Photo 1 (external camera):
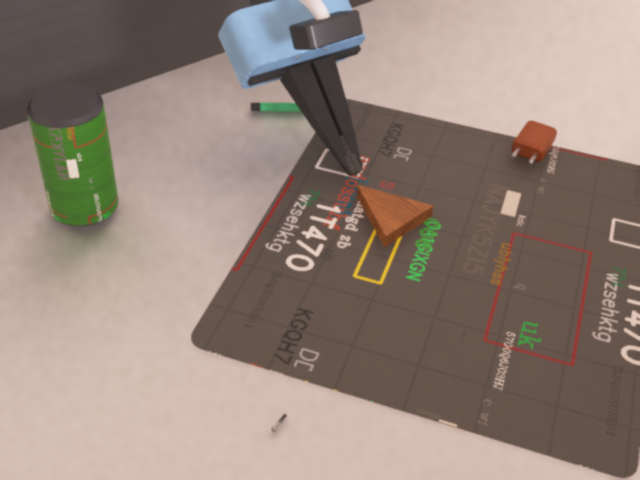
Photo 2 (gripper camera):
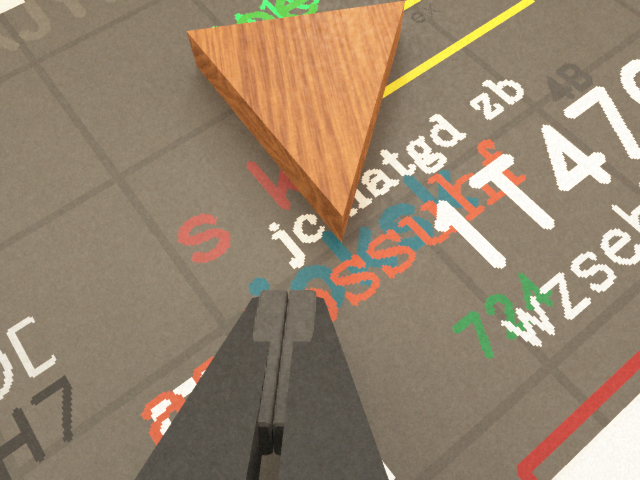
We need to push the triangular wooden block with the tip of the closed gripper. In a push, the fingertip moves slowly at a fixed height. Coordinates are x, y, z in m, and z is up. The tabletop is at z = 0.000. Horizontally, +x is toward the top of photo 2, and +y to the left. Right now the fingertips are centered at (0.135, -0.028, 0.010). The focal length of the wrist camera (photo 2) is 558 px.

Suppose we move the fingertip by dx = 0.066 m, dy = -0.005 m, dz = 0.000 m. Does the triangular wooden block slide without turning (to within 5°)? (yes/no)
no

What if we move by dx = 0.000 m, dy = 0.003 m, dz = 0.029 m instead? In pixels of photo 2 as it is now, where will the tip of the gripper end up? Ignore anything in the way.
(266, 251)

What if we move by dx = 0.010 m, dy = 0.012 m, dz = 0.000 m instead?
(241, 267)

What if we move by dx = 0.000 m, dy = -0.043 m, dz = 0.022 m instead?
(490, 264)

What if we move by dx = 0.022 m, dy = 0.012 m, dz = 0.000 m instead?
(245, 221)
